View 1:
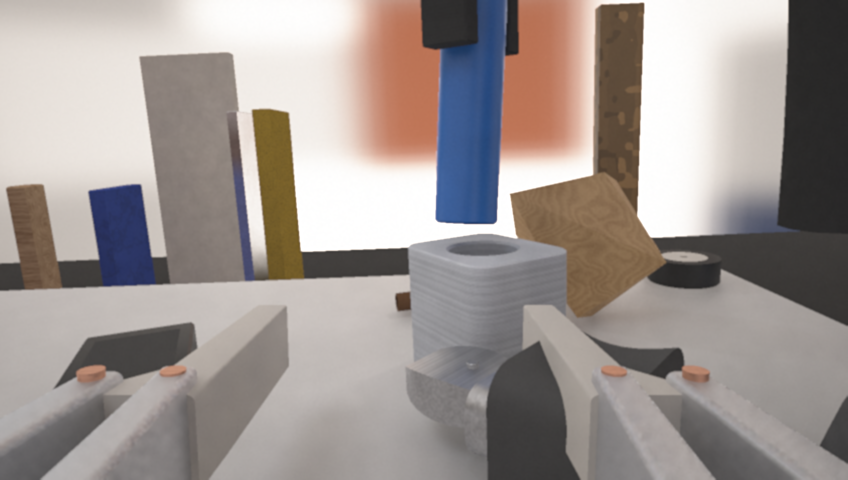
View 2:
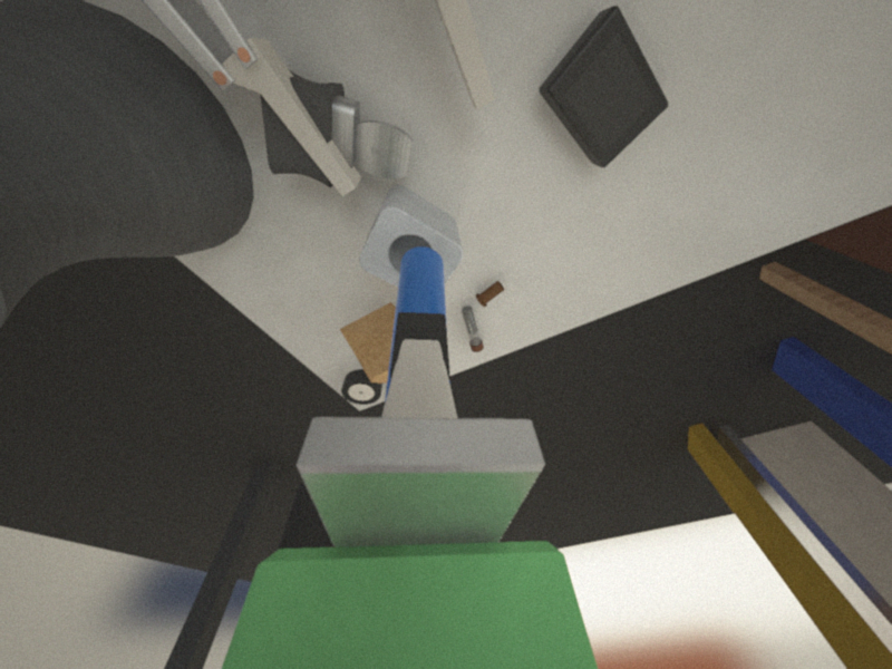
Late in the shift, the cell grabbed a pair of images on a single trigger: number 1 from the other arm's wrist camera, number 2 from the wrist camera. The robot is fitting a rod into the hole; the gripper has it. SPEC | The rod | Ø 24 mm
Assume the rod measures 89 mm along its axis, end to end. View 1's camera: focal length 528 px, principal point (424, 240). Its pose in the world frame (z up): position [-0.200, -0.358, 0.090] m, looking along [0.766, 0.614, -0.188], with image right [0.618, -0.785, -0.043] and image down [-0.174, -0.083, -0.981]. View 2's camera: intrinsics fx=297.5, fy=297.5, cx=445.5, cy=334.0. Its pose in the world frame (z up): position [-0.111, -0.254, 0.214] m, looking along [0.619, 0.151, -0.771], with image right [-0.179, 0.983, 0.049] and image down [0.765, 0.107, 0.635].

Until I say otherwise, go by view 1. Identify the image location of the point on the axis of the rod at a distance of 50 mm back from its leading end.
(470, 90)
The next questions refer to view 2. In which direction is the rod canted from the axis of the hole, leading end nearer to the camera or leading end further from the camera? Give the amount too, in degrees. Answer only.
nearer, 8°
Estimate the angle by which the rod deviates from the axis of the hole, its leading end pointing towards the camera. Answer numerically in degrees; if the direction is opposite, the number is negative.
8
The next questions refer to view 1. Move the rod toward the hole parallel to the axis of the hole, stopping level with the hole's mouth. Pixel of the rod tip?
(466, 246)
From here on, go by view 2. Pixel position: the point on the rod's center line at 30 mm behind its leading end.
(421, 299)
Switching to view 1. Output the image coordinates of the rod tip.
(465, 223)
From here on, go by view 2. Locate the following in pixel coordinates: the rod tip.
(422, 264)
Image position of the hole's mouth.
(410, 256)
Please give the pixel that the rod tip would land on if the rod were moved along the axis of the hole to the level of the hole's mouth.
(422, 257)
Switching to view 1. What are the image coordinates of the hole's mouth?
(482, 247)
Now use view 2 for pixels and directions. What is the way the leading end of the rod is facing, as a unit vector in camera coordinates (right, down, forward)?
[-0.04, -0.73, 0.68]
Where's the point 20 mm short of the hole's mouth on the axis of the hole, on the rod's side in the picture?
(409, 273)
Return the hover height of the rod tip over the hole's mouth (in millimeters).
8.9 mm
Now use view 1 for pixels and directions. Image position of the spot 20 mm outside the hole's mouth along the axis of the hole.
(481, 194)
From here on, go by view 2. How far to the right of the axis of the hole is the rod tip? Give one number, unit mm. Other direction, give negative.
7.0
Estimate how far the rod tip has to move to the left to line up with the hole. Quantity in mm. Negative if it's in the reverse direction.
7.0
